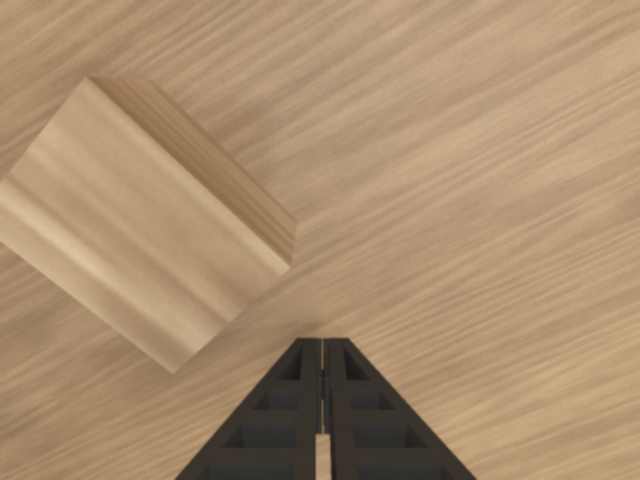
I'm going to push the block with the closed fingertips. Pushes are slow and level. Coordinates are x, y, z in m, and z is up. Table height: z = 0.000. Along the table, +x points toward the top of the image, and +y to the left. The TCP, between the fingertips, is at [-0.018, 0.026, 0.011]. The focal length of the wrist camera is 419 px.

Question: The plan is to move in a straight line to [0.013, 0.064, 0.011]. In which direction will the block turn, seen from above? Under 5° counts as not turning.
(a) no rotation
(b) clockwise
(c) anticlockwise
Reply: b

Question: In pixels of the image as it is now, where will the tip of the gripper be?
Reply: [158, 250]

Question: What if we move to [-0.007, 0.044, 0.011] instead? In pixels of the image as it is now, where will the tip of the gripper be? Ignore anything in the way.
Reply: [247, 323]

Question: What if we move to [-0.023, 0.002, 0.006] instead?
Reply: [409, 367]

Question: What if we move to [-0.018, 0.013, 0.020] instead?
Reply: [380, 385]
